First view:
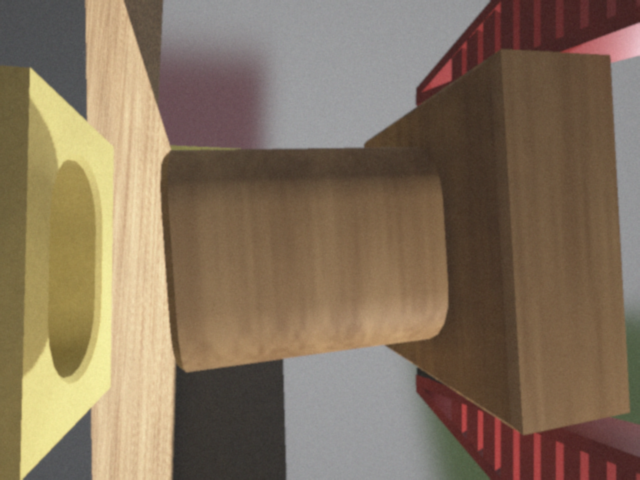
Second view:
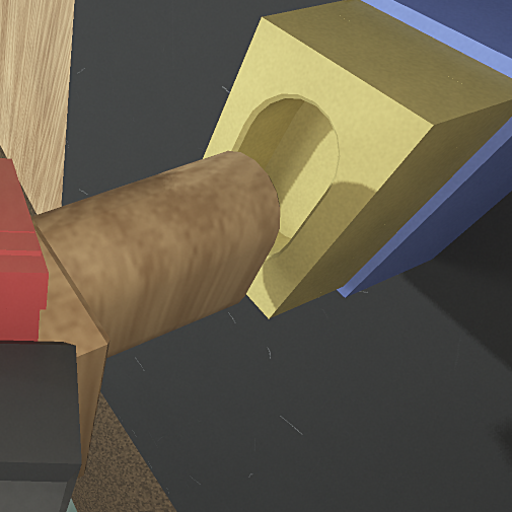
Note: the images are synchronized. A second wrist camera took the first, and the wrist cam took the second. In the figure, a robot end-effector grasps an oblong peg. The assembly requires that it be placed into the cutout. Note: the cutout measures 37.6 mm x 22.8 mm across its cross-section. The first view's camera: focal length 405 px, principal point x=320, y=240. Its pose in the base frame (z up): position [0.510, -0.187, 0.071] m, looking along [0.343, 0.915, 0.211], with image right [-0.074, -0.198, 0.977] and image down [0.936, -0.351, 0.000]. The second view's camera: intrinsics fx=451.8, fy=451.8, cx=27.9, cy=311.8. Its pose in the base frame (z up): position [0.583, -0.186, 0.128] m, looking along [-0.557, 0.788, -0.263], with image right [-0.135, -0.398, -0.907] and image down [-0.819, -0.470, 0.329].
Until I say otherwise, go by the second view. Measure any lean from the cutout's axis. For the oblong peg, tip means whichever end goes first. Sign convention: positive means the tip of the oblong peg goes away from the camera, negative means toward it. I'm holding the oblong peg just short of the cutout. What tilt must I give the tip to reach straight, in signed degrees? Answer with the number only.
4

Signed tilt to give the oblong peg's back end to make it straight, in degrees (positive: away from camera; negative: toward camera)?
-4°

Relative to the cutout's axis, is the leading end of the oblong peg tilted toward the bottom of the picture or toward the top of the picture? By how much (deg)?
1° up

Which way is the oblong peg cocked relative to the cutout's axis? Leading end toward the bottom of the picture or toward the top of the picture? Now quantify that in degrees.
1° up

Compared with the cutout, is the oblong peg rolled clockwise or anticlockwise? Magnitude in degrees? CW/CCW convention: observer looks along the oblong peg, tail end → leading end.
3° anticlockwise

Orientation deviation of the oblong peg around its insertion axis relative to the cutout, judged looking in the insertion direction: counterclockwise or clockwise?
counterclockwise

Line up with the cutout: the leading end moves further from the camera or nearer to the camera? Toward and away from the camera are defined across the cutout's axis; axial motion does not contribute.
Further

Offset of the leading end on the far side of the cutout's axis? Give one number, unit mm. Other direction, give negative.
-3.8

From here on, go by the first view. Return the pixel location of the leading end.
x=172, y=261

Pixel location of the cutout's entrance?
x=80, y=266

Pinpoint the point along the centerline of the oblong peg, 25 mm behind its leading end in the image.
x=318, y=250

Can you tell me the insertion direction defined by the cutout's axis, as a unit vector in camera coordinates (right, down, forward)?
[-0.98, 0.00, -0.21]

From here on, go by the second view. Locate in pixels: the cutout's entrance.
x=265, y=186

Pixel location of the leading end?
x=228, y=233

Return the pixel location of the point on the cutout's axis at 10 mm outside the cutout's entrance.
x=230, y=198

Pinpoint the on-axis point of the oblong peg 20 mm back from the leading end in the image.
x=144, y=265

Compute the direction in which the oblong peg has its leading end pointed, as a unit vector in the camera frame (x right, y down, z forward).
[0.92, -0.35, 0.19]

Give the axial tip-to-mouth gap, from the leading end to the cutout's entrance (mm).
16.6

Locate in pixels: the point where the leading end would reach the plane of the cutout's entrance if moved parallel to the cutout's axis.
x=288, y=212

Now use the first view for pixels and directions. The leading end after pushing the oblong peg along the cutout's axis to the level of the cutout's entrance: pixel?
x=61, y=262

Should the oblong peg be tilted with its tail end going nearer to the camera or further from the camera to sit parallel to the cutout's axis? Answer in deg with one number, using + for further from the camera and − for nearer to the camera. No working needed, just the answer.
-1
